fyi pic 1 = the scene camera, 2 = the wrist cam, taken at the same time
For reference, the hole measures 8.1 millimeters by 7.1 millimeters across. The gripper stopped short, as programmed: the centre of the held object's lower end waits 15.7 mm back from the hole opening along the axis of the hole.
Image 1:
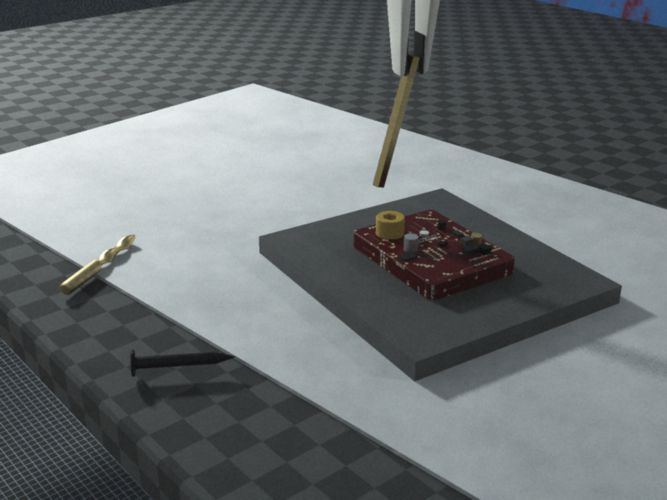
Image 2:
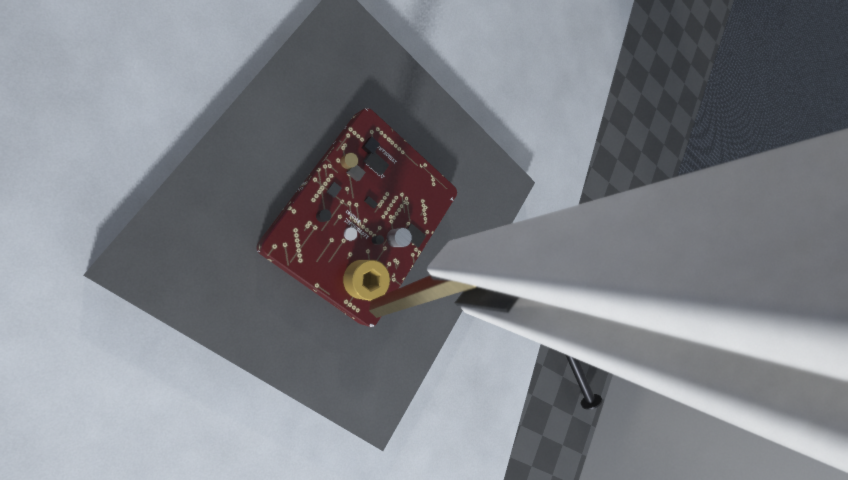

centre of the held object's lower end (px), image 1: (378, 185)
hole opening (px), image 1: (390, 216)
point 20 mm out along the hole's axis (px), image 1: (391, 183)
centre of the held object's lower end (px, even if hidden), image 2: (378, 307)
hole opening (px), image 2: (371, 280)
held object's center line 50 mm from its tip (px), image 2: (433, 287)
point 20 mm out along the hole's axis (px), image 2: (394, 282)
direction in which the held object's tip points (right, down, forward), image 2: [-0.40, 0.23, 0.89]
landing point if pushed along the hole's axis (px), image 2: (361, 304)
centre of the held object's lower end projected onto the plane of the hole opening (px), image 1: (377, 210)
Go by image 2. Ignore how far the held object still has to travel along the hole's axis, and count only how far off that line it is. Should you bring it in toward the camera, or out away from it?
Out away from it
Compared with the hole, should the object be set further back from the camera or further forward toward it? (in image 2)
Further back
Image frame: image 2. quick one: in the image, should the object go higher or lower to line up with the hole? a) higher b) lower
a
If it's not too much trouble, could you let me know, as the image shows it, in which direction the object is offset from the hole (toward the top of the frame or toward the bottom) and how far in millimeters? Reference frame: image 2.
Toward the bottom of the frame, 10 mm
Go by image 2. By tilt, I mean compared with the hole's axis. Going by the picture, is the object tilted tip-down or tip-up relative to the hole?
tip-down
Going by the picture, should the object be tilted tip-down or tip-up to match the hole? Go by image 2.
tip-up
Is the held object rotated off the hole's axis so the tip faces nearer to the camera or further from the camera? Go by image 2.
further
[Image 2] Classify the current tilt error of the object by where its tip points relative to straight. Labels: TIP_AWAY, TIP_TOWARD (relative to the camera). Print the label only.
TIP_AWAY
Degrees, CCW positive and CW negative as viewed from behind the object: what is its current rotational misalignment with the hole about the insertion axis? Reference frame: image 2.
-8.9°
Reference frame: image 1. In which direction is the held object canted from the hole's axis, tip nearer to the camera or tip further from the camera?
nearer
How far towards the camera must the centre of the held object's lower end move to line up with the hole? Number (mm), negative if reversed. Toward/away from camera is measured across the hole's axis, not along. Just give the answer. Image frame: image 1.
7
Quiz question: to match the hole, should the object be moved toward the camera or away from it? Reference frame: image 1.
Toward it
